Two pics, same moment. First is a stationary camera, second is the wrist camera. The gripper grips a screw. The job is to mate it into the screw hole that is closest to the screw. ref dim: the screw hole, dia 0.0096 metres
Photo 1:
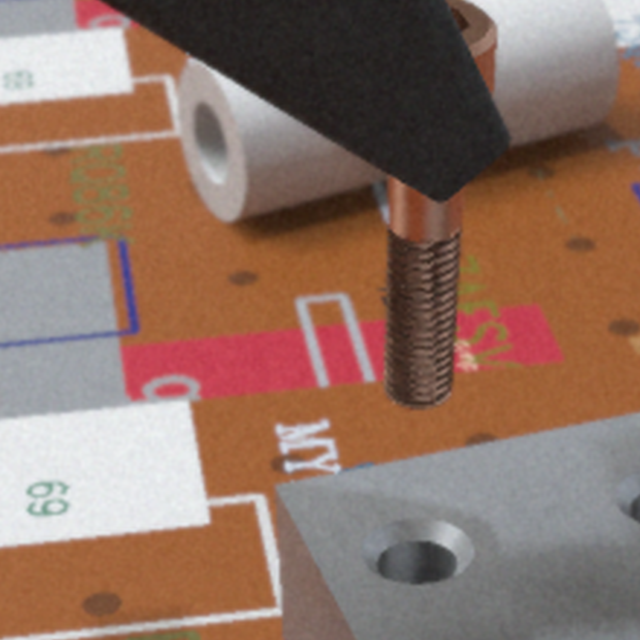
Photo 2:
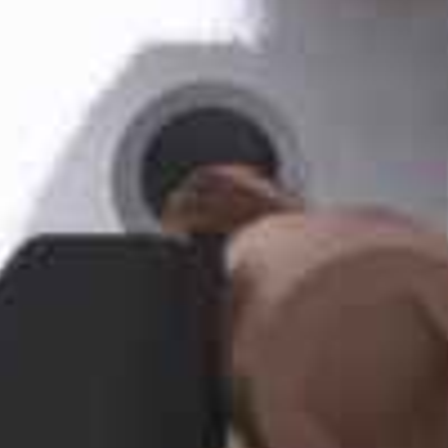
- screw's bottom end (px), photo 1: (417, 389)
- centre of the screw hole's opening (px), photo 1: (417, 550)
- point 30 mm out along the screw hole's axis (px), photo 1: (415, 328)
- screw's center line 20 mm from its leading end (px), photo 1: (424, 240)
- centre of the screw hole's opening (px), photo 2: (210, 179)
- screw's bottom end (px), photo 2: (226, 230)
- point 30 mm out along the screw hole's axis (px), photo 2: (203, 249)
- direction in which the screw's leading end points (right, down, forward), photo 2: [-0.23, -0.04, 0.97]
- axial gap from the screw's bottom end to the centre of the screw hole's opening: 23.0 mm
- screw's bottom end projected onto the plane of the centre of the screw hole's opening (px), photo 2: (228, 180)
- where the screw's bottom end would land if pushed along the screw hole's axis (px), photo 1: (418, 556)
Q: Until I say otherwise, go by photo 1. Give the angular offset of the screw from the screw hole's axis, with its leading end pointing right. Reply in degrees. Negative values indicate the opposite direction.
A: -2.2
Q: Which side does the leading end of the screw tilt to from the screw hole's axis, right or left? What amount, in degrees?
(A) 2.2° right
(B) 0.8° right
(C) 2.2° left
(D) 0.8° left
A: C
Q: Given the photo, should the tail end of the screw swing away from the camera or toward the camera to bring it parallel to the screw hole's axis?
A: away
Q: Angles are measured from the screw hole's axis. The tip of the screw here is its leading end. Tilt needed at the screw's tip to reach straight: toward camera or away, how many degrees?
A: Toward, 8.1°
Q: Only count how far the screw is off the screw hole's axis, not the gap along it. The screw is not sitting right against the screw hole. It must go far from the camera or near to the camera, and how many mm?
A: Far from the camera, by 1.2 mm.
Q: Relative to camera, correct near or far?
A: Far
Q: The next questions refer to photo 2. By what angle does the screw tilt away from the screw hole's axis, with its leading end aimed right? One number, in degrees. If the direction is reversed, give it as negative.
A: -8.3
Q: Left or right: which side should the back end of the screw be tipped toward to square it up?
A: Left
